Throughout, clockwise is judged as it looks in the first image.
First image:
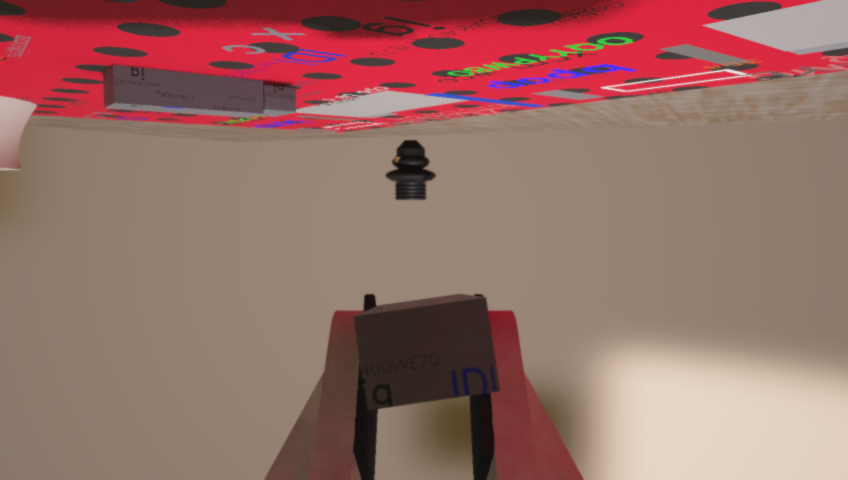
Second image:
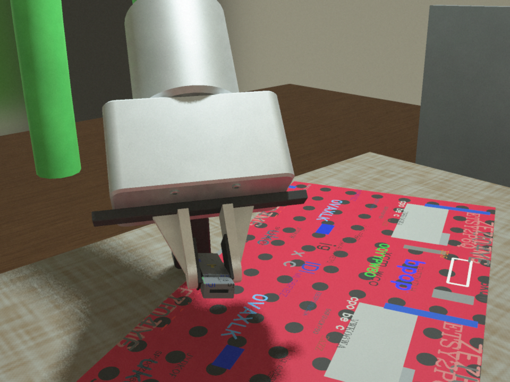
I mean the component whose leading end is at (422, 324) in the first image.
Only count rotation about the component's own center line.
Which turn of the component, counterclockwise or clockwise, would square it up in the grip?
clockwise

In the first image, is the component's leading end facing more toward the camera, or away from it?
away
